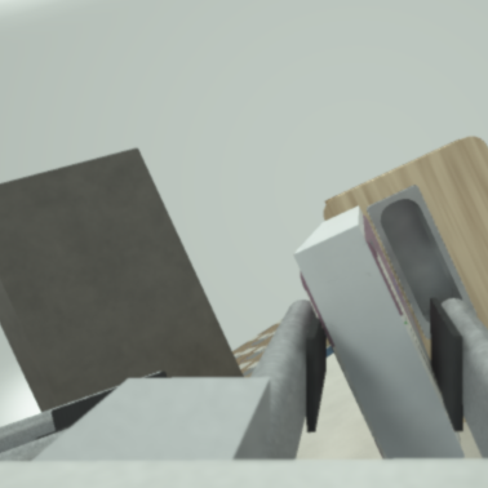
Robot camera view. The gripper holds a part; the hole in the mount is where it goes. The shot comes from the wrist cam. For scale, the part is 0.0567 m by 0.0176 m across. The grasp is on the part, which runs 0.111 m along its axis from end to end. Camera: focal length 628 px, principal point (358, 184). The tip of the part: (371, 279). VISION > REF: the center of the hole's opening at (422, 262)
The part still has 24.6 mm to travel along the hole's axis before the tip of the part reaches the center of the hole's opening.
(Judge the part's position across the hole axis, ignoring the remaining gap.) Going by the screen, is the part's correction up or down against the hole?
The correction is up on the screen.
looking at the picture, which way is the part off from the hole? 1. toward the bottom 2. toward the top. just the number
1
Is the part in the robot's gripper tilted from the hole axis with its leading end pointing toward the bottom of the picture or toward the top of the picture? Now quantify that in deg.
0°
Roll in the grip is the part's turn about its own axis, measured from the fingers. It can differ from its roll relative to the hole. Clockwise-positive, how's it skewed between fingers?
-24°
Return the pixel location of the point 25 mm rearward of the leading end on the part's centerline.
(372, 290)
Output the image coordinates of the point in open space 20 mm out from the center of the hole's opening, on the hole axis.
(427, 268)
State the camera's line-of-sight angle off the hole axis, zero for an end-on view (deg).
9
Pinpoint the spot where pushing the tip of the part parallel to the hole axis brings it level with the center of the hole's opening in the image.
(370, 270)
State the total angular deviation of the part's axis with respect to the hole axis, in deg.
0
